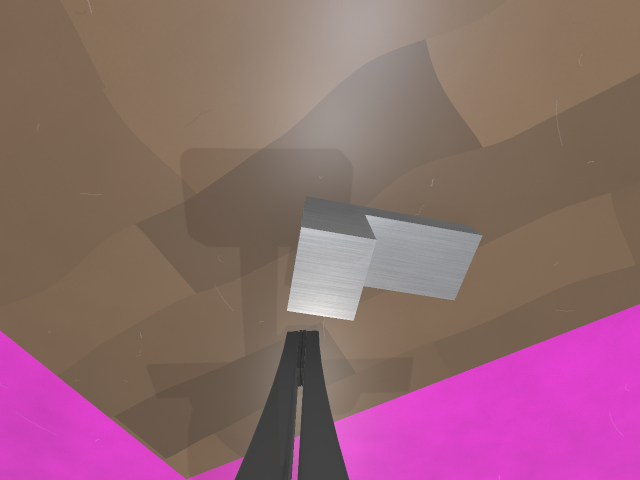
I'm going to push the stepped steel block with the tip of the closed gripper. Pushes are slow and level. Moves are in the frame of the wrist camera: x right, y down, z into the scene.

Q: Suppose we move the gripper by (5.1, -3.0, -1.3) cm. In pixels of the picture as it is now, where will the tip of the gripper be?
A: (419, 278)

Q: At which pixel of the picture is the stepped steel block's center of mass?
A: (361, 253)

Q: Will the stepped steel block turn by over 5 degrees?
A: Yes.

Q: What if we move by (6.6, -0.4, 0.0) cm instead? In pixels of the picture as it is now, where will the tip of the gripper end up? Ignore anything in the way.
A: (442, 329)
